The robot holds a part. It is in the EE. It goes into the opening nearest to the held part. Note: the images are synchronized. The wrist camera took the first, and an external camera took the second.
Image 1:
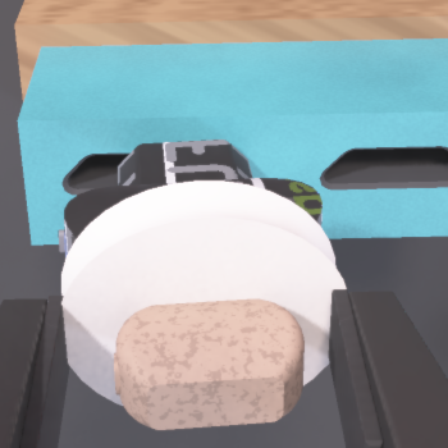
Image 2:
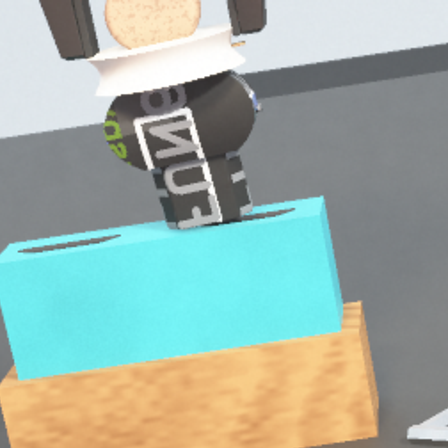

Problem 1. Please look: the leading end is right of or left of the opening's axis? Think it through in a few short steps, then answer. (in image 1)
Leading end at (182, 151), opening at (137, 173)
Gap along the axis ≈ 1.6 mm
Pushed straight in, it lands at (182, 147)
Its miss has a component of 43.7 px right
Scale that way ≈ 4.67 px/mm
Offset = 43.7 / 4.67 = 9.4 mm
=> right

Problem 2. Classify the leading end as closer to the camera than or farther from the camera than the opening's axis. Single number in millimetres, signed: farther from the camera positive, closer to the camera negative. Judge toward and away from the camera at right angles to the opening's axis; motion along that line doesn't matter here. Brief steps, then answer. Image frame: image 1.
Image 1: leading end at (182, 151), opening at (137, 173)
Image 2: leading end at (210, 221), opening at (244, 218)
Let g be the gap along the axis, d the offset away from image 1's camera, and s the offset to the right in image 1
s ≈ 9.3 mm
In image 1 it looks -5.3 mm out along the axis: 0.53 g + 0.85 d - 0.04 s = -5.3
In image 2 it looks 0.7 mm out along the axis: 0.98 g + 0.17 d + 0.03 s = 0.7
Solving: g = 1.6 mm, d = -6.8 mm
=> -6.8

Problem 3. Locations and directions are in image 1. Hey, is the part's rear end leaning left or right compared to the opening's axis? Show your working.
Leading end at (182, 151)
50 mm back along its center line: (202, 299)
If it were straight, that would be at (182, 306)
The difference has a component of 19.0 px right
At about 6.08 px/mm, that's 19.0 / 6.08 = 3.1 mm
Its rear end leans asin(3.1 / 50) = 4° that way, so its leading end points left
=> right

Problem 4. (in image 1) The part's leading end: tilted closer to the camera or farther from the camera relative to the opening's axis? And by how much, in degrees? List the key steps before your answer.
If it were straight, the part would be seen about 31° from end-on
It's seen about 29° from end-on
Its rear end leans 31 - 29 = 2° closer to the camera, so its leading end points farther from the camera
=> farther, 2 deg

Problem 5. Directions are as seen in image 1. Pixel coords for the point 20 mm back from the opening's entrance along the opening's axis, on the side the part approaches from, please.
(133, 227)

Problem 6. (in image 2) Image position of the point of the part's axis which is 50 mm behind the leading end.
(166, 61)

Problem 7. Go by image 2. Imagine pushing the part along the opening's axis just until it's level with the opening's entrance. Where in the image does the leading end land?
(211, 226)
